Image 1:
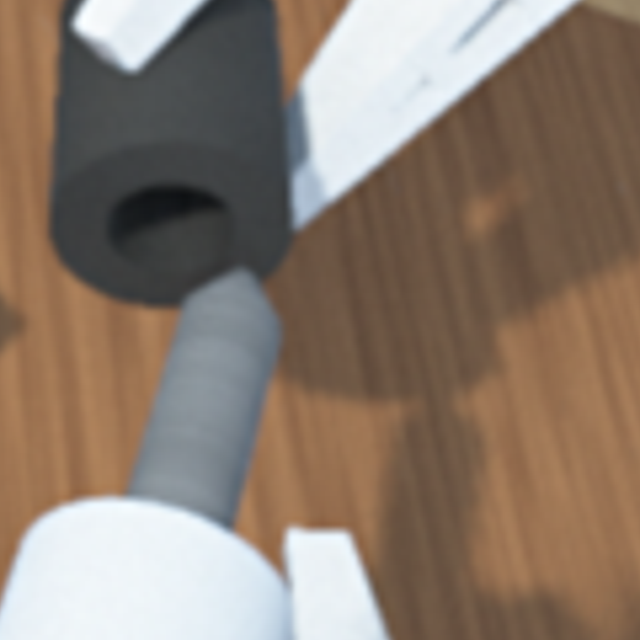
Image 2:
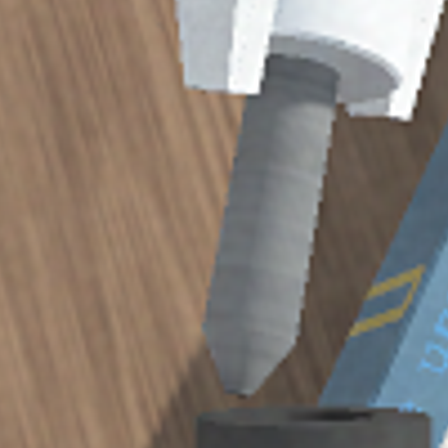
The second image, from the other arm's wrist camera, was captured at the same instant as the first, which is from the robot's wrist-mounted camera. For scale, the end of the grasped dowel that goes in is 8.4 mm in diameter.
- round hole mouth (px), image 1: (171, 229)
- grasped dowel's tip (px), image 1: (243, 279)
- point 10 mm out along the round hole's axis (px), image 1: (172, 325)
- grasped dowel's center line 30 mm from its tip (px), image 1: (158, 591)
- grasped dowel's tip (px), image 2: (238, 394)
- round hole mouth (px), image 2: (313, 415)
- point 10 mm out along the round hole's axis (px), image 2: (313, 299)
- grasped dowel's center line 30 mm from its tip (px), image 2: (296, 68)
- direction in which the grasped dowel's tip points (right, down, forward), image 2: [-0.16, 0.91, -0.37]
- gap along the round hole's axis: 2.0 mm
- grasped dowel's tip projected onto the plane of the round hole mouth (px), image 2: (237, 418)
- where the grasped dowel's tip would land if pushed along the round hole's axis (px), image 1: (242, 260)

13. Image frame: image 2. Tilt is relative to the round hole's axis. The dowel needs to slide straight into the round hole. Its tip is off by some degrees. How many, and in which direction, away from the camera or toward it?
10 degrees, toward the camera.

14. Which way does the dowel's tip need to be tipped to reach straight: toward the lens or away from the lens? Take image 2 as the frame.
Away from the lens, by 10°.

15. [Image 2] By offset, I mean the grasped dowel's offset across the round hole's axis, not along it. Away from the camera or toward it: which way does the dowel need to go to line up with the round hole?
away

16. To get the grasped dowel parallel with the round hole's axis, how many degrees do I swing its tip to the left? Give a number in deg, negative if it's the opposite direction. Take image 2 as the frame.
-10
